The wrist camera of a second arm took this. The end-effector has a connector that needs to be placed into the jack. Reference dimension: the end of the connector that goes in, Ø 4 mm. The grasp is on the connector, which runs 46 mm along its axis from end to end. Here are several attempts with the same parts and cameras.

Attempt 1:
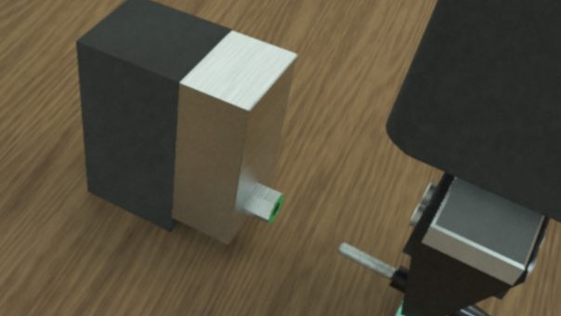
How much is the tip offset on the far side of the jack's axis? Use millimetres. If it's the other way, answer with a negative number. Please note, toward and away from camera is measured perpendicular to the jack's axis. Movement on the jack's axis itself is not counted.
2.3
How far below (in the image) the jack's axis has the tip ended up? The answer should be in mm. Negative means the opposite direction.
2.6
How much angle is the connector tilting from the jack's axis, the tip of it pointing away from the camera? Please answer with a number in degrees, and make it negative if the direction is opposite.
-2
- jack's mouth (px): (276, 209)

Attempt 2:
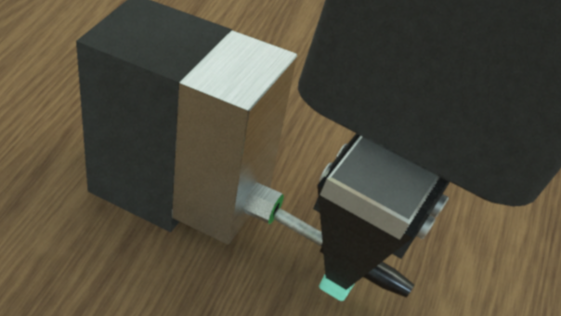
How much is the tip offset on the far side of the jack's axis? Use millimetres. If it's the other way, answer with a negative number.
0.0
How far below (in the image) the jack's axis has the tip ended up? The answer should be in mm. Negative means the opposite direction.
1.1
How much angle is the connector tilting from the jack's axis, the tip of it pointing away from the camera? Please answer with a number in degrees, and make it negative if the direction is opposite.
-2
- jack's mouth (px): (276, 209)

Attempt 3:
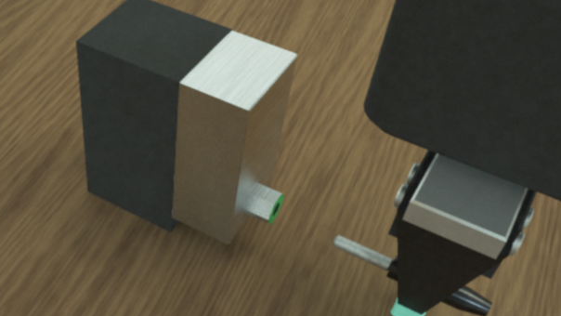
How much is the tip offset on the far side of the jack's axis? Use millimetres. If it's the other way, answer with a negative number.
-1.1
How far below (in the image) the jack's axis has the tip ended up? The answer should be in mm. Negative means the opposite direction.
1.2
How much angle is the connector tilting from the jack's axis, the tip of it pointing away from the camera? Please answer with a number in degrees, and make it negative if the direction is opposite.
0
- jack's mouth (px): (276, 209)

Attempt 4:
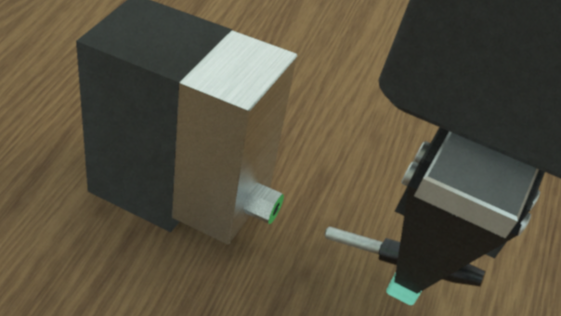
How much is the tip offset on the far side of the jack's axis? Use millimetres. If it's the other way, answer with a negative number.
4.1
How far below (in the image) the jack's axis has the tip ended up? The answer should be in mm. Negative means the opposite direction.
0.1
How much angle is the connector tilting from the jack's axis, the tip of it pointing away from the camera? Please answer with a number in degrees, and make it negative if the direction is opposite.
8
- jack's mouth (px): (276, 209)

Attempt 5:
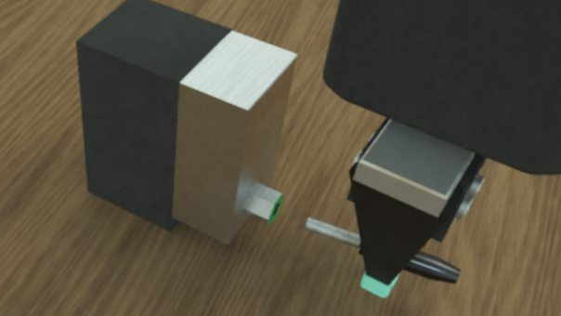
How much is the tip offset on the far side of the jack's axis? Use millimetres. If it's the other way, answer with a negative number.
-0.2
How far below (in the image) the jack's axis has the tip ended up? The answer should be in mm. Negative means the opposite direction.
0.1
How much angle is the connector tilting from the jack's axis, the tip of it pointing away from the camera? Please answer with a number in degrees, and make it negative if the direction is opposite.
-5
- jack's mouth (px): (276, 209)

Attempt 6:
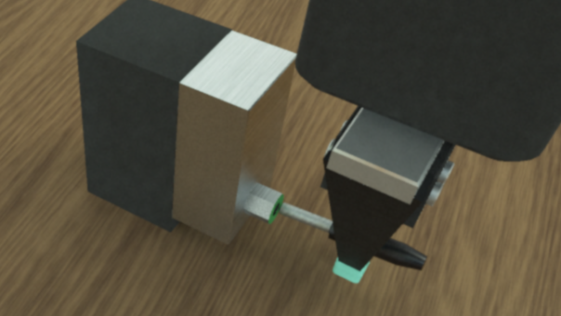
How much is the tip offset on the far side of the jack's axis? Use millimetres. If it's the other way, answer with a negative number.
4.0
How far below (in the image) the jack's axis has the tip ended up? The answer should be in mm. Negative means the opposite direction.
-1.0
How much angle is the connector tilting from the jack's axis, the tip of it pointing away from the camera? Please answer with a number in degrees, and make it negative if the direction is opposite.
4
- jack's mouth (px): (276, 209)

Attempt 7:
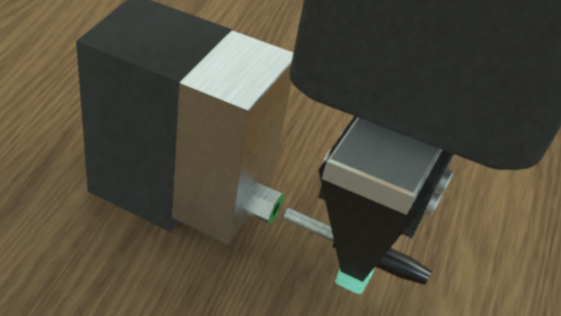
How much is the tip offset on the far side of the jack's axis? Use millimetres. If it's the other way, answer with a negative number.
0.0
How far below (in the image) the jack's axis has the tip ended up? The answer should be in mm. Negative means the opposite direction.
0.0
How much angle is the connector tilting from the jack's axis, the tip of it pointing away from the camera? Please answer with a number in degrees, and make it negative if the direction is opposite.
0
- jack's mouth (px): (276, 209)

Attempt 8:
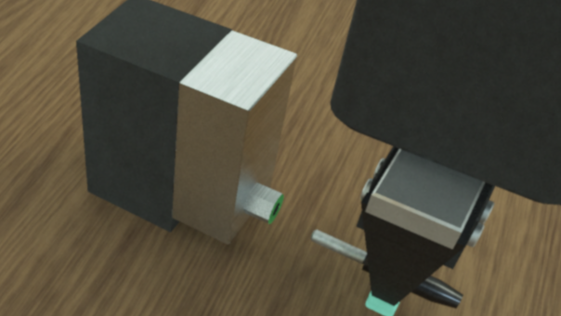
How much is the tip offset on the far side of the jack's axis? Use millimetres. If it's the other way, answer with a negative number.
2.7
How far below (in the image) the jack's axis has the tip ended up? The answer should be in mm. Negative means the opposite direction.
2.5
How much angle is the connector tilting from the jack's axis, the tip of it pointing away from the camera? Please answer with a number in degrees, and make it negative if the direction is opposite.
0
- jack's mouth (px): (276, 209)
